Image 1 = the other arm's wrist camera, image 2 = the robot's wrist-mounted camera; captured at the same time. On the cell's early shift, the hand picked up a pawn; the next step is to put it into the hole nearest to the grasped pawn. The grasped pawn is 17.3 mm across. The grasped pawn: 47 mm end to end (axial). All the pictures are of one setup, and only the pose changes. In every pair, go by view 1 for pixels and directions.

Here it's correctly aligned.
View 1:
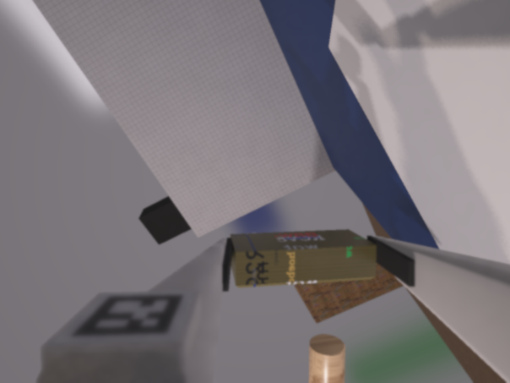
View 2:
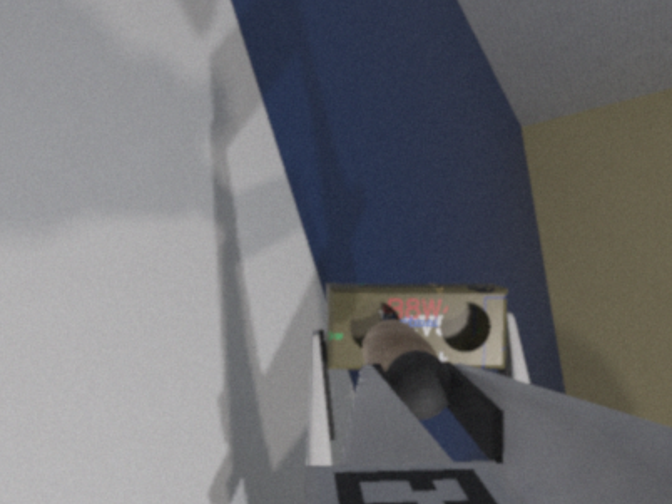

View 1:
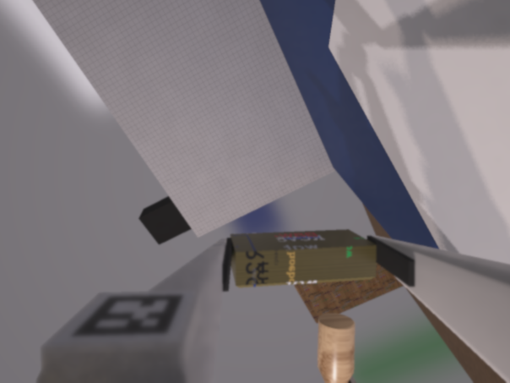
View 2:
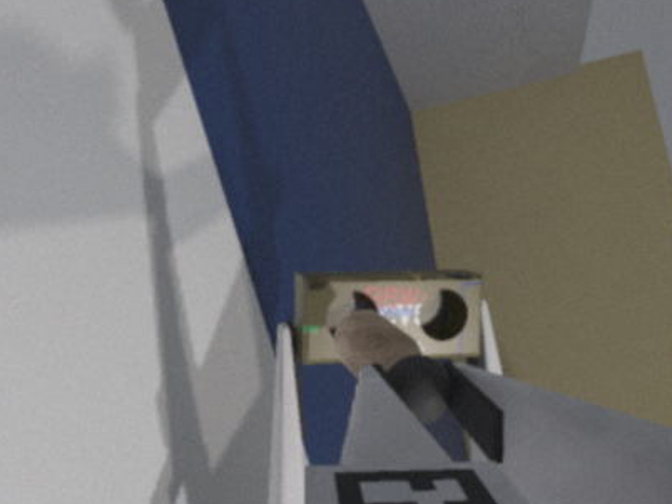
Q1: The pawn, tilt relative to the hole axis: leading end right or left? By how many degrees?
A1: 0 degrees
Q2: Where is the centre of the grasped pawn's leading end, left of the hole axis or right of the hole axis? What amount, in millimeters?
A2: Right, 4.3 mm
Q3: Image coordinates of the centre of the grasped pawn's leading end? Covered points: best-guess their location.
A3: (336, 320)
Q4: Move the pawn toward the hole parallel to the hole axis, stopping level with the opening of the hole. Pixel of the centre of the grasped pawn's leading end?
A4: (337, 270)
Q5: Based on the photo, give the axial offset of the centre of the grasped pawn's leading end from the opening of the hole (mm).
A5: 24.7 mm
